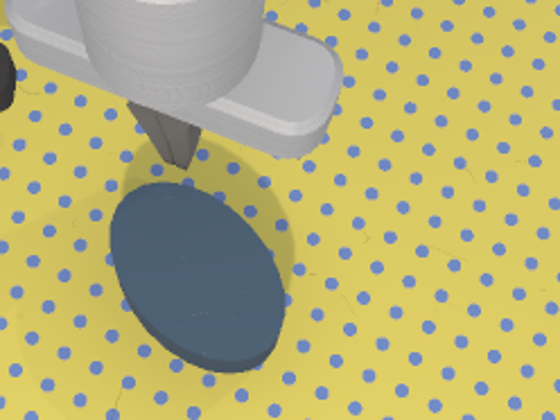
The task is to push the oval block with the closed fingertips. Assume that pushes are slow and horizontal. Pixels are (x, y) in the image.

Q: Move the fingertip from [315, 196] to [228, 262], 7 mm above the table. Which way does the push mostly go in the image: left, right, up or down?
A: left

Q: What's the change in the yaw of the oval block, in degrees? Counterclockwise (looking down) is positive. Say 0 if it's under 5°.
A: 0
